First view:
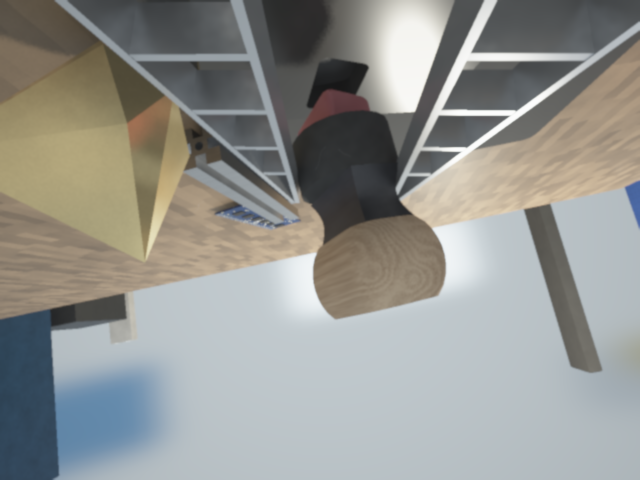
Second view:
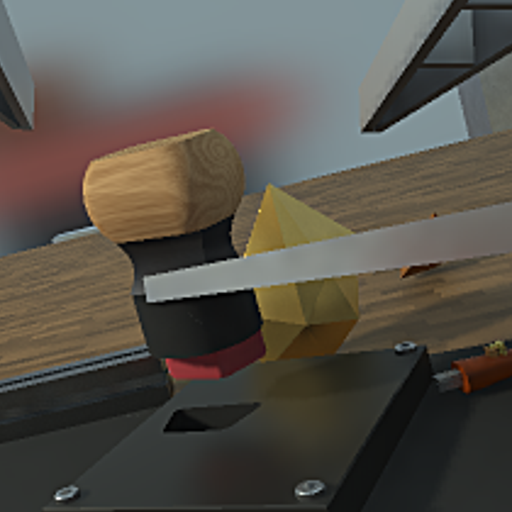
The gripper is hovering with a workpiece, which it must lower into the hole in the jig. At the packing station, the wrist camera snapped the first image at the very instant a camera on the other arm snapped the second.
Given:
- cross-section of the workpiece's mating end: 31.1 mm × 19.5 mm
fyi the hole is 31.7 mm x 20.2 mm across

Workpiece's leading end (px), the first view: [332, 114]
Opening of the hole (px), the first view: [337, 84]
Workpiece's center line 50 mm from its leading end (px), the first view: [366, 244]
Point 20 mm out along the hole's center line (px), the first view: [347, 131]
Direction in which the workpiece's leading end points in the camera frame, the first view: [-0.23, -0.96, 0.18]
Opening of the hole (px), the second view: [206, 418]
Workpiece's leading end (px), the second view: [213, 366]
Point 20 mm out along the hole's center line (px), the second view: [190, 357]
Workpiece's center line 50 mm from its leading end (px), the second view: [170, 215]
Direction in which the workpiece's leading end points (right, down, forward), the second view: [0.27, 0.95, 0.14]
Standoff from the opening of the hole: 14.6 mm
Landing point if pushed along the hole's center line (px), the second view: [225, 409]
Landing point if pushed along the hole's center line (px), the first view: [324, 79]
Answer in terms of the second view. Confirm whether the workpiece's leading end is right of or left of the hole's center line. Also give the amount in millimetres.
Right, 6.3 mm
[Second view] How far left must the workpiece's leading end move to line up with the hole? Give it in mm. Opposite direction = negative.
6.3
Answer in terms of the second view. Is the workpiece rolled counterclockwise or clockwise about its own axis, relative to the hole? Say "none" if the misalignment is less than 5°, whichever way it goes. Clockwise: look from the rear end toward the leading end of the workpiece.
Clockwise
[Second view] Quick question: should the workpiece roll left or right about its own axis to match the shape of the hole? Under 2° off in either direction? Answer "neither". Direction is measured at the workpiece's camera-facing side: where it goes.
Right
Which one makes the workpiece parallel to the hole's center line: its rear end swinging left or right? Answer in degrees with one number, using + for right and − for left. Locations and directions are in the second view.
1
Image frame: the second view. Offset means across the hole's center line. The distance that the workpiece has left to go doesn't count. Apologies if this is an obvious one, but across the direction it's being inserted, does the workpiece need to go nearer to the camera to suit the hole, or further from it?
nearer
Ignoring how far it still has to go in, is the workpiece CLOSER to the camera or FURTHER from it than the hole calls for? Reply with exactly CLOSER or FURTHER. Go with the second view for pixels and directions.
FURTHER
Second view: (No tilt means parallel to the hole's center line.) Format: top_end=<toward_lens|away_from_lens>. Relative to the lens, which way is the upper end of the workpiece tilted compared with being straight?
top_end=toward_lens
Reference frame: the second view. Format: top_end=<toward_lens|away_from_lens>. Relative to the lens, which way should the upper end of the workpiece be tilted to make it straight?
top_end=away_from_lens
